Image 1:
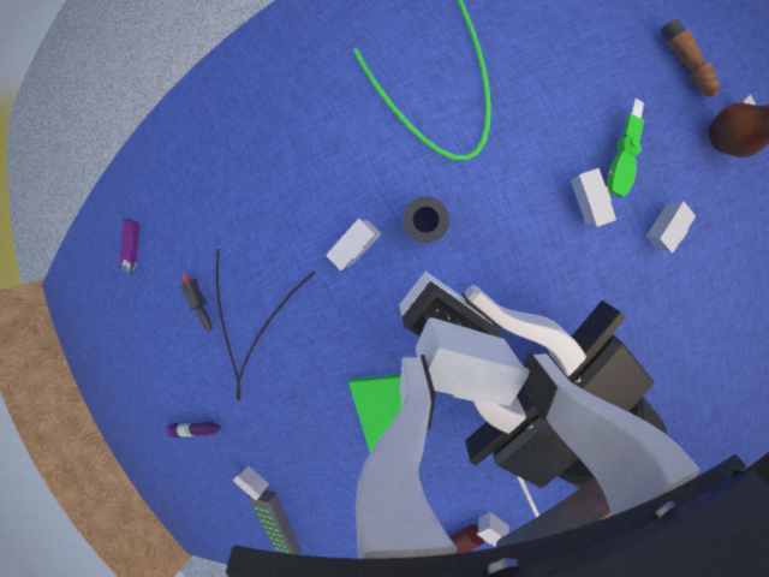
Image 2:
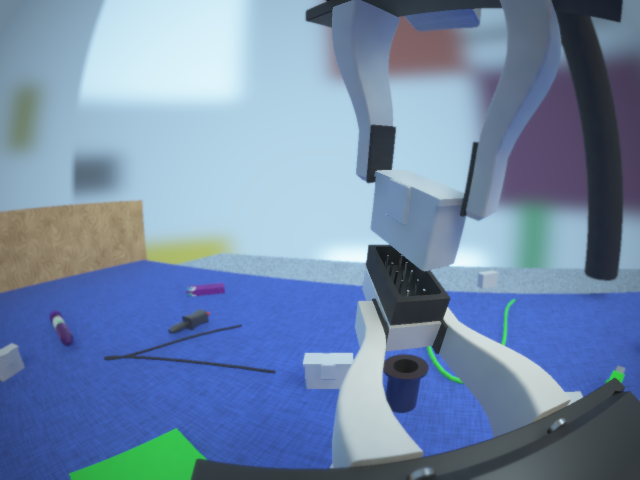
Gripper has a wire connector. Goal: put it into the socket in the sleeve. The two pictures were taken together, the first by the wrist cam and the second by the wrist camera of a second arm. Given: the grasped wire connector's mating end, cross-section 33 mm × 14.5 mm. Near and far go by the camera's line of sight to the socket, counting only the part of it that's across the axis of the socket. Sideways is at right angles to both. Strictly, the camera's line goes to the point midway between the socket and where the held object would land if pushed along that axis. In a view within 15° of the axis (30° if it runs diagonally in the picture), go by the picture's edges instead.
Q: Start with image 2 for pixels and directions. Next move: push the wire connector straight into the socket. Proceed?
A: No. Turn the wire connector 16° clockwise, as seen from its back end. Then slide it straight in.
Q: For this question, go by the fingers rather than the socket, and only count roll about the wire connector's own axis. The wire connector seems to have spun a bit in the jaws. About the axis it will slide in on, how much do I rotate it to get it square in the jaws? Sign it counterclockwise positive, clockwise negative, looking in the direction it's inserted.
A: 17°
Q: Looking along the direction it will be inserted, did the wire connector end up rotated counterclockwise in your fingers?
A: No
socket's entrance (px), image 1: (456, 333)
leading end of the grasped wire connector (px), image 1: (461, 344)
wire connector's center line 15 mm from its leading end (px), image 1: (471, 366)
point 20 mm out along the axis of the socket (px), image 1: (469, 359)
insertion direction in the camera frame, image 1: [-0.04, -0.35, 0.94]
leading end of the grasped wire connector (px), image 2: (409, 245)
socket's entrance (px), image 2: (405, 267)
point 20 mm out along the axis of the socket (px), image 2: (415, 216)
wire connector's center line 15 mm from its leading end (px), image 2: (416, 204)
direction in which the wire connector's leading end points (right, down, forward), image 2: [-0.03, 0.90, 0.43]
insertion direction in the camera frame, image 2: [-0.04, 0.90, 0.43]
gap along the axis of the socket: 9.2 mm
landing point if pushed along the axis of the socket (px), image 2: (404, 267)
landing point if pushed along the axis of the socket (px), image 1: (455, 333)
